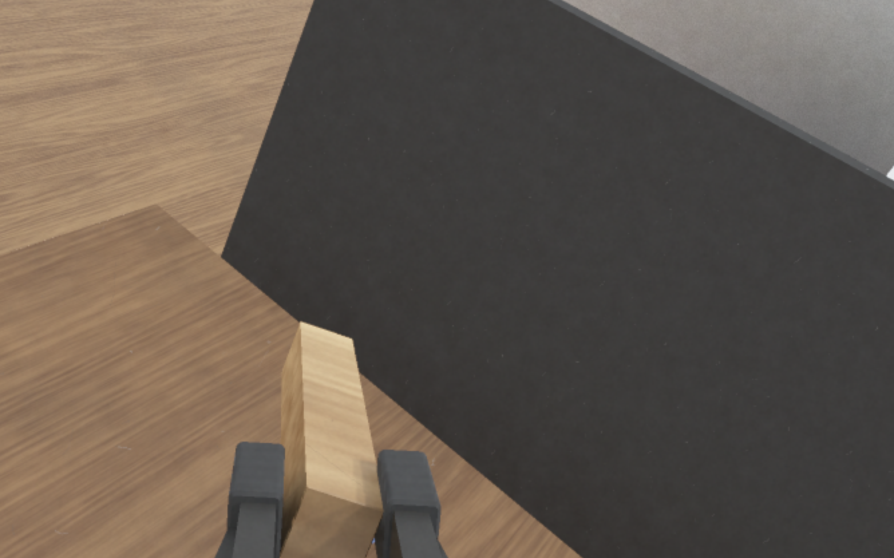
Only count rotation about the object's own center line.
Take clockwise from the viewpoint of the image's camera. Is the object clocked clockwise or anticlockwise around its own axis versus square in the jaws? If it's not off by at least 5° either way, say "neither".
Clockwise
